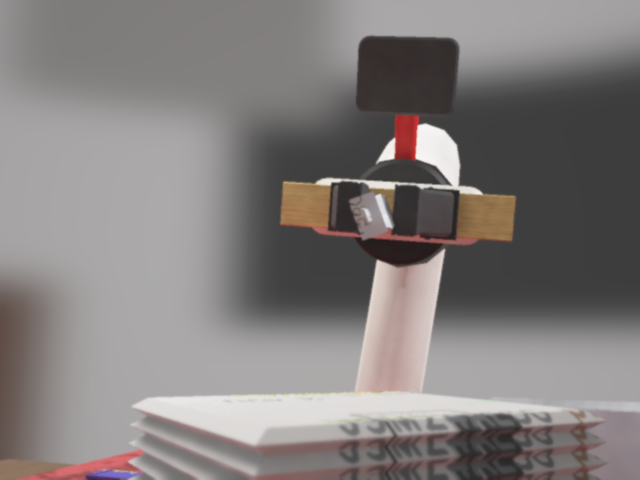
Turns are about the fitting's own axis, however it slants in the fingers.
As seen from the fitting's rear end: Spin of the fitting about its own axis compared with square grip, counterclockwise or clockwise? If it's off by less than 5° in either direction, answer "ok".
clockwise

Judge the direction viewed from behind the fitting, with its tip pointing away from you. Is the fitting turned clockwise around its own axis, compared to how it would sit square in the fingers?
yes

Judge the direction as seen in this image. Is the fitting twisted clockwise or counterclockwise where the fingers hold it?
counterclockwise
